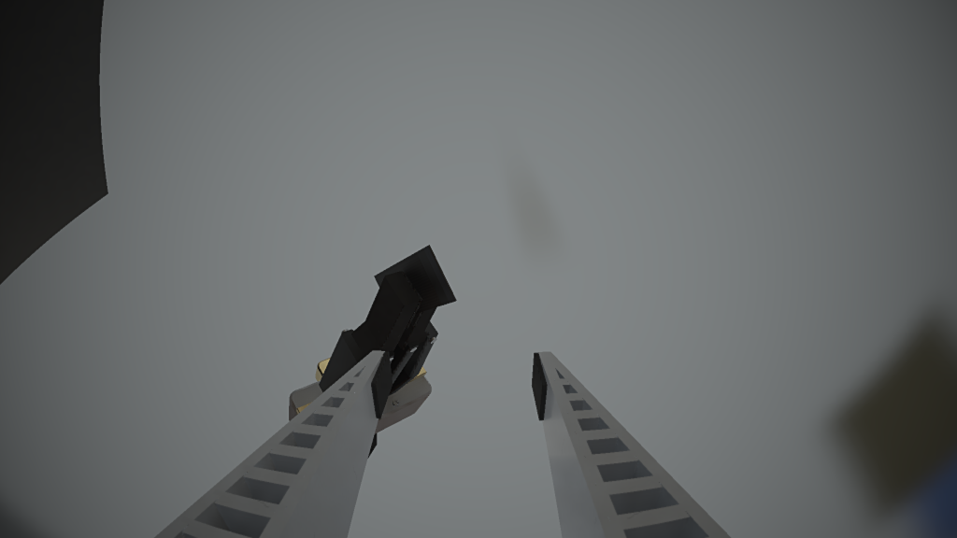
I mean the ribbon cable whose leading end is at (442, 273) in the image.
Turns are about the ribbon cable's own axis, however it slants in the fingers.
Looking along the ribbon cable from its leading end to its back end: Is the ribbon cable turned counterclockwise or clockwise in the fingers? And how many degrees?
8.3 degrees counterclockwise
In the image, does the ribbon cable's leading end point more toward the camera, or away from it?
Toward
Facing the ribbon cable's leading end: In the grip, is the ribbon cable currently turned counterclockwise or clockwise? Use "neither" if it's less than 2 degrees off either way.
Counterclockwise
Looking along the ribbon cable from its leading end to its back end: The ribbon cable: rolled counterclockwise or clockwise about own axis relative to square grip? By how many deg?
8.3 degrees counterclockwise
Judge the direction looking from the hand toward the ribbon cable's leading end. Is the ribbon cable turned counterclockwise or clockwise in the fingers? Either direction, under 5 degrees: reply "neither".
Clockwise
